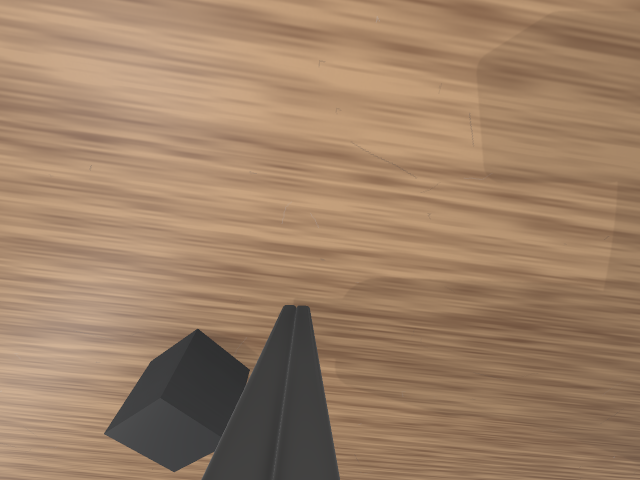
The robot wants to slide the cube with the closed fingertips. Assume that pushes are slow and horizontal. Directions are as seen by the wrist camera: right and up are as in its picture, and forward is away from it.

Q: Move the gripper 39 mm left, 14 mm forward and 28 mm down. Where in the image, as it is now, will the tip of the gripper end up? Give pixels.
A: [214, 362]

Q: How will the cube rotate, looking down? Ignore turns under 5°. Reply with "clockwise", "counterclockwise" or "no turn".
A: no turn

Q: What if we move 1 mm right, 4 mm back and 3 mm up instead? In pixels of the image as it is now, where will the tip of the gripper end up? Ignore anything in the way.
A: [297, 304]

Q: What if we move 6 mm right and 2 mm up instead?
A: [310, 304]
